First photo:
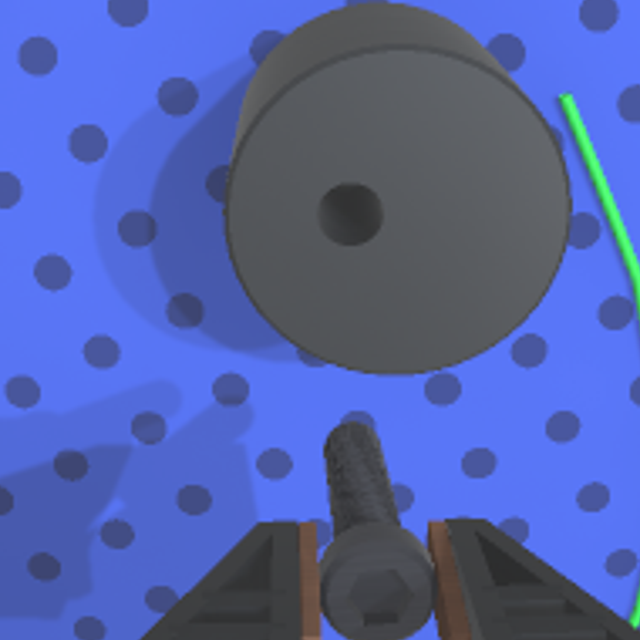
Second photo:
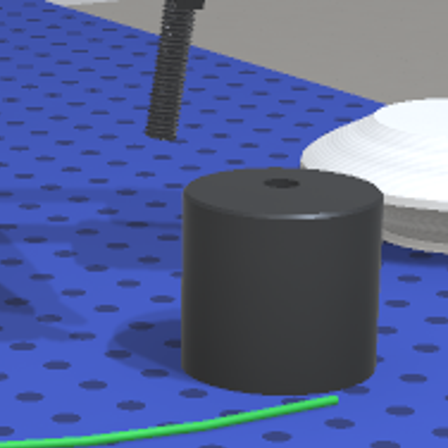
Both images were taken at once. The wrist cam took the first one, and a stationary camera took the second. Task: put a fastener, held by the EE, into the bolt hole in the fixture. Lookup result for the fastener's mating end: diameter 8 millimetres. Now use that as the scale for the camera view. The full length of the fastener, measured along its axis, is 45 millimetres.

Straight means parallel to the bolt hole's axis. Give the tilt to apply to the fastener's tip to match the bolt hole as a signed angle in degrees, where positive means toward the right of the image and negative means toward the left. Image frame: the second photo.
+8°
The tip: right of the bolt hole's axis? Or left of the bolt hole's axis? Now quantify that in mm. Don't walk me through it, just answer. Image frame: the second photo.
left, 29 mm
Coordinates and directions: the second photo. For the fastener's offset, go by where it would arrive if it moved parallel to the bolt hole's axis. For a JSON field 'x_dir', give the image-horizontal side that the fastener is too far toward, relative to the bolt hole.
left
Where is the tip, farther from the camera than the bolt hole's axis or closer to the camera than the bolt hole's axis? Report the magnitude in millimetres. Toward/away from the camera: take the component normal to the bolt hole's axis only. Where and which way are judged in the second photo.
closer, 4 mm
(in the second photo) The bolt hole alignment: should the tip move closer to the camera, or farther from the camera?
farther
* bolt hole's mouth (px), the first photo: [350, 214]
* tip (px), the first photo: [352, 447]
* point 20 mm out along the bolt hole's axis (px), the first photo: [357, 264]
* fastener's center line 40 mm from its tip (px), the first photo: [375, 578]
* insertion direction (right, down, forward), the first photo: [-0.03, -0.49, 0.87]
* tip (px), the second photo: [160, 136]
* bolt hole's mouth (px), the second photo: [281, 183]
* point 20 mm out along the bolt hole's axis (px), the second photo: [284, 100]
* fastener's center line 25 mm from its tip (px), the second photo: [176, 31]
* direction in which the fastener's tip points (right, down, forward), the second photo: [-0.15, 0.91, 0.40]
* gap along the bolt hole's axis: 12 mm
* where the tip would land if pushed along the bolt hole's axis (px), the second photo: [160, 185]
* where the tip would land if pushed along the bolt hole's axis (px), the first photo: [348, 409]
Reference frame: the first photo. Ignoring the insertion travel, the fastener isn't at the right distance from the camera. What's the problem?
It's too far from the camera.
